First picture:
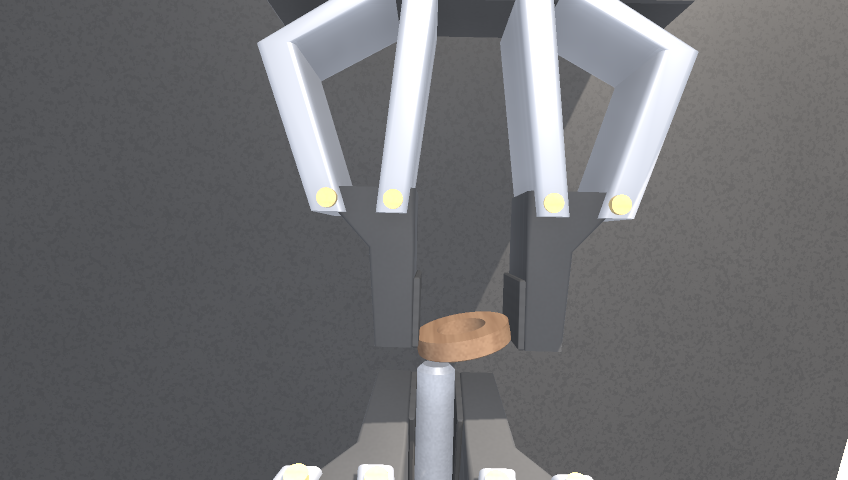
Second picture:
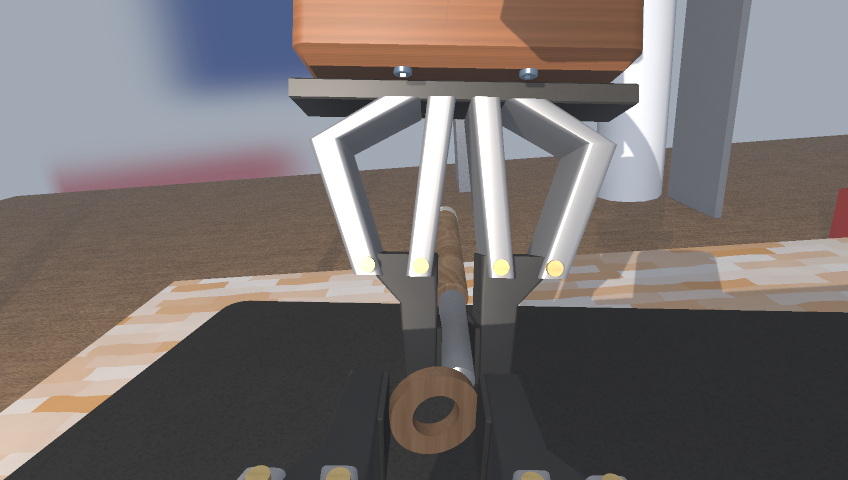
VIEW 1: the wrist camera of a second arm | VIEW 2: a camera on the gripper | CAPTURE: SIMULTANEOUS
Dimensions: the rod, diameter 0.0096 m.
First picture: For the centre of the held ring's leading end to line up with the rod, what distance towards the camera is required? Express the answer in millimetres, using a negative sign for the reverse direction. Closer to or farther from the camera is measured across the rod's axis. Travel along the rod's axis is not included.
3.5

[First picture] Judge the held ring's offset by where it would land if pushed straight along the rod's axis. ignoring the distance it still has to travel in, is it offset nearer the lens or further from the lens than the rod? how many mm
further from the lens, 3.5 mm

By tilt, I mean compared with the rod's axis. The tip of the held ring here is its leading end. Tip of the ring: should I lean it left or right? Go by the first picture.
Left.

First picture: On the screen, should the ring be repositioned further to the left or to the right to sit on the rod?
It should be repositioned further to the left.

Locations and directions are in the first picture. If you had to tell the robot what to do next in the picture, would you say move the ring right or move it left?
I'd say move it left.

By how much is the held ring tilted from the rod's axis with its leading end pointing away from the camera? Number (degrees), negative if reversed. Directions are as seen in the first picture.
6

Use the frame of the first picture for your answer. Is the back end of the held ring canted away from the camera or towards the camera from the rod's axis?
towards
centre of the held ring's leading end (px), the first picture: (464, 344)
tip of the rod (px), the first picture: (436, 363)
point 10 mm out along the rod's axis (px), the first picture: (437, 324)
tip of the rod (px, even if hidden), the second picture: (458, 384)
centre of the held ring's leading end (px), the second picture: (432, 404)
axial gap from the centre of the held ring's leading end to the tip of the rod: 4.4 mm
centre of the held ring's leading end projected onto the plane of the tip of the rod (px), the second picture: (432, 392)
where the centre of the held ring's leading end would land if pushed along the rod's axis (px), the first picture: (463, 361)

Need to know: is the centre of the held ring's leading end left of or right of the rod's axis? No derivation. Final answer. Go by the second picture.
left

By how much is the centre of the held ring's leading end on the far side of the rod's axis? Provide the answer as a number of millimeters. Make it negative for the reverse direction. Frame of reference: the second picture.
2.6

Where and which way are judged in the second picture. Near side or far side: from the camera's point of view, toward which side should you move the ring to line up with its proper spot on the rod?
Near side

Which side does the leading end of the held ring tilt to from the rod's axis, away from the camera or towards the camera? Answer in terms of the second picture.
away

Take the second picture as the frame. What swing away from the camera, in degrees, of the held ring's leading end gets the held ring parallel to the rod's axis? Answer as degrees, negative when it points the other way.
-4
